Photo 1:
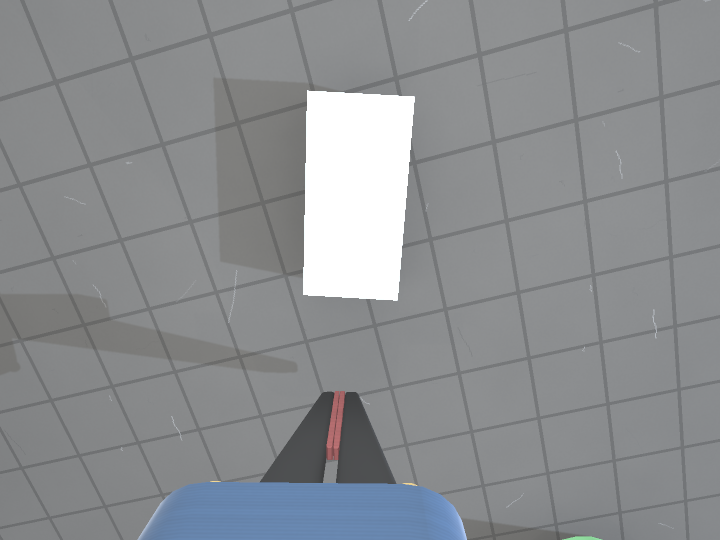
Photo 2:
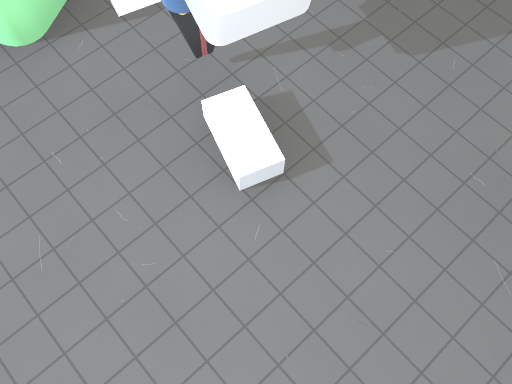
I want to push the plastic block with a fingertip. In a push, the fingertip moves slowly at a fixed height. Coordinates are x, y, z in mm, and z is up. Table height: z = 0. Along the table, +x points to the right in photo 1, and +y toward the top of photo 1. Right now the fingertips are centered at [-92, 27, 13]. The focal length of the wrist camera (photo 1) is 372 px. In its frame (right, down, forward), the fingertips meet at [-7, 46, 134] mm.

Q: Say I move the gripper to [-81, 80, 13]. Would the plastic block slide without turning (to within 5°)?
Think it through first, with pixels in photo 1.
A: The push goes from [340, 396] to [371, 252].
In photo 1, it goes mostly up.
The center of mass is at [356, 200].
The push's line passes right of the center of mass.
Pushing up, right of the center of mass, turns it counterclockwise.
Answer: No.

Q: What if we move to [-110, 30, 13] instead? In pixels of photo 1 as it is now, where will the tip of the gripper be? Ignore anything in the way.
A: [289, 387]

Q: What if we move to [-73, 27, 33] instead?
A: [396, 434]
